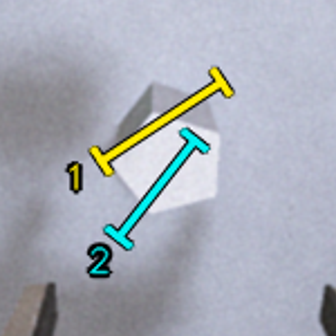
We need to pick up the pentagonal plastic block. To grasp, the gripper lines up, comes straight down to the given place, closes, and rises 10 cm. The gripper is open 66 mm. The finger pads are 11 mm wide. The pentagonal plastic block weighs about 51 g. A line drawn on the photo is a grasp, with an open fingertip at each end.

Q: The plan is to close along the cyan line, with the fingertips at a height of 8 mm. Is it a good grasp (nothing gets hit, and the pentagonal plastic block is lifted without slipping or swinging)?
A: No.
